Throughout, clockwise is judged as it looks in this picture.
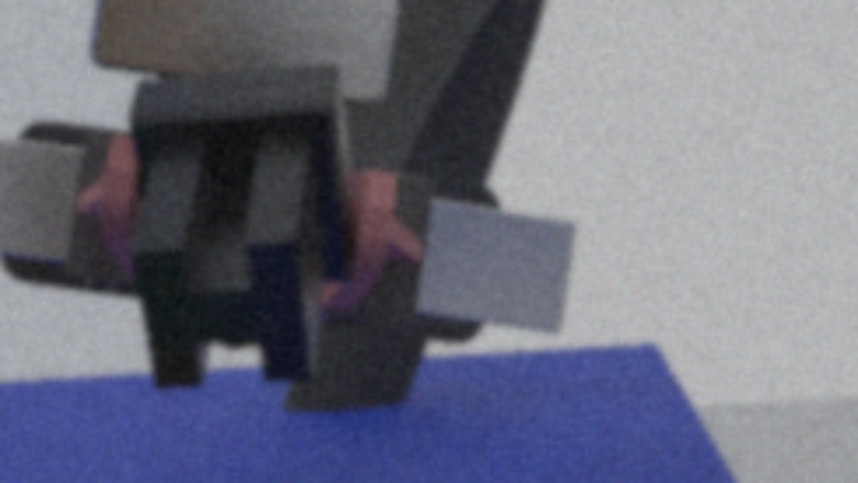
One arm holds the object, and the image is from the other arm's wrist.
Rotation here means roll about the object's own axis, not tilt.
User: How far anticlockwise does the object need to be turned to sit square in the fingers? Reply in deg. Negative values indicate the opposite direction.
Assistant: -13.8
